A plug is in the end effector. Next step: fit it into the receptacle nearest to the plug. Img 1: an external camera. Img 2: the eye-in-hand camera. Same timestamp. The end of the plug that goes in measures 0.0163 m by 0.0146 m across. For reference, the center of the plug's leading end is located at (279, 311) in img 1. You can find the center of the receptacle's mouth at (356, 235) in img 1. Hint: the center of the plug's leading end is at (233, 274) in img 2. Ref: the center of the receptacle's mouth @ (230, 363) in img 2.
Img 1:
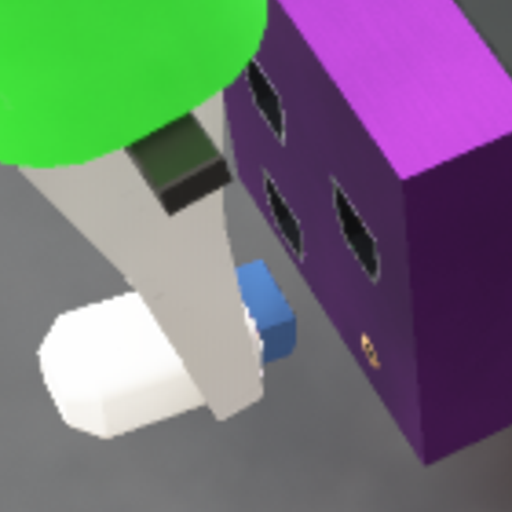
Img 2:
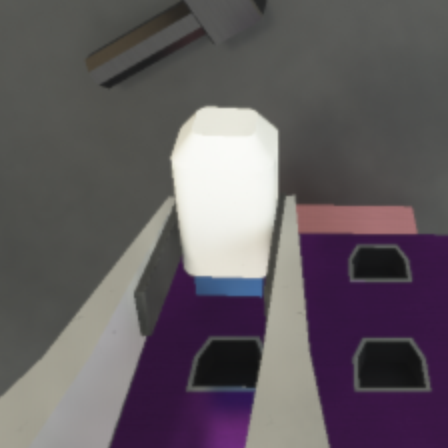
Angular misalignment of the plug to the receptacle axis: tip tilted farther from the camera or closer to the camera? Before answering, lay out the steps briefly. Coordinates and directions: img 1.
If it were straight, the plug would be seen about 79° from end-on
It's seen about 75° from end-on
Its tail end leans 79 - 75 = 4° closer to the camera, so its tip points farther from the camera
Answer: farther

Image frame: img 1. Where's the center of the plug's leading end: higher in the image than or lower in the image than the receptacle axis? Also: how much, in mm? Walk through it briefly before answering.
Tip at (279, 311), receptacle at (356, 235)
Gap along the axis ≈ 18.6 mm
Pushed straight in, it lands at (361, 274)
Its miss has a component of 37.9 px down in the image
Scale that way ≈ 5.09 px/mm
Offset = 37.9 / 5.09 = 7.4 mm
Answer: 7.4 mm lower

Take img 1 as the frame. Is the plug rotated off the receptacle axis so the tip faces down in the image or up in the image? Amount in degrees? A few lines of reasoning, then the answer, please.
Tip at (279, 311)
30 mm back along its center line: (140, 358)
If it were straight, that would be at (144, 372)
The difference has a component of 14.6 px up in the image
At about 5.17 px/mm, that's 14.6 / 5.17 = 2.8 mm
Its tail end leans asin(2.8 / 30) = 5° that way, so its tip points down in the image
Answer: 5 deg down

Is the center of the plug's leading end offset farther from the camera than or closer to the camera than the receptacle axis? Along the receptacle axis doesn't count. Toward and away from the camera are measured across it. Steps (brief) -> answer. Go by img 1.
Img 1: tip at (279, 311), receptacle at (356, 235)
Img 2: tip at (233, 274), receptacle at (230, 363)
Let g be the gap along the axis, d the offset away from img 1's camera, and s the offset downward in img 1
s ≈ 7.4 mm
In img 1 it looks 20.5 mm out along the axis: 0.97 g + 0.24 d = 20.5
In img 2 it looks 2.6 mm across the axis (right is positive): 0.73 d - 0.68 s = 2.6
Solving: g = 18.5 mm, d = 10.5 mm
Answer: farther
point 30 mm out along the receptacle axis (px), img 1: (220, 296)
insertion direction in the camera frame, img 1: [0.87, -0.44, 0.22]
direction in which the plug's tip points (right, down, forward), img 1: [0.88, -0.36, 0.30]
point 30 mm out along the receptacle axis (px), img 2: (222, 274)
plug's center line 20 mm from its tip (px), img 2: (230, 217)
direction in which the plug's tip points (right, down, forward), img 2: [-0.08, 0.80, 0.59]
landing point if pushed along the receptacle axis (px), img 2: (236, 325)

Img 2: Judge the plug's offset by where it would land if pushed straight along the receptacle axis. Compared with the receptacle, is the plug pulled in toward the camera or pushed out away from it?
Pushed out

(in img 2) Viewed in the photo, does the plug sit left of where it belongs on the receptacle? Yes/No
No

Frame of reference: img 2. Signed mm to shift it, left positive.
2.5 mm
